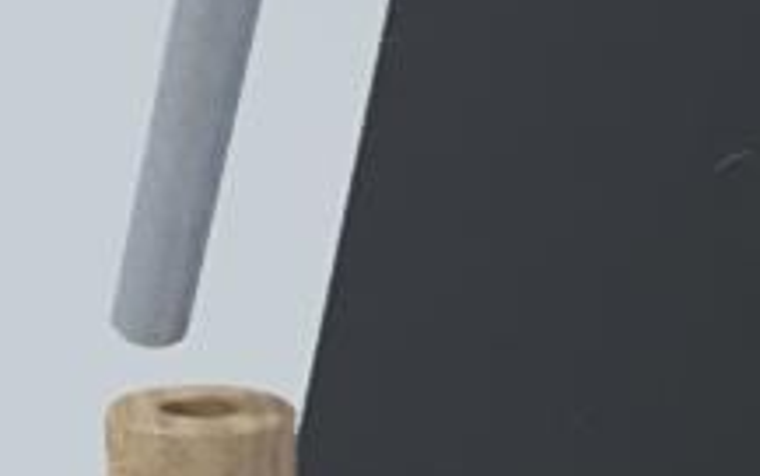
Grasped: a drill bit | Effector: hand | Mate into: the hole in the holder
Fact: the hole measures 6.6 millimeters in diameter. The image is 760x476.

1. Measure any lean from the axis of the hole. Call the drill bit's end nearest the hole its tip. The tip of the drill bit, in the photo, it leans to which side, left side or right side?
left
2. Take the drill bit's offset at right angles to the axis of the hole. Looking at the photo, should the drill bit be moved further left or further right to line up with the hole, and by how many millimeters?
Further right, 4.3 mm
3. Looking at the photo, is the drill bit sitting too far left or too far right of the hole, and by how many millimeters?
Too far left, 4.3 mm
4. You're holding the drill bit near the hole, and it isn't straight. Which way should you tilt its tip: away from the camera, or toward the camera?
toward
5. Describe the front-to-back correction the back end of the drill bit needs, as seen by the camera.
Leaning away from the camera
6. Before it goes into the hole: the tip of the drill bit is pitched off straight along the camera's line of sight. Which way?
Away from the lens
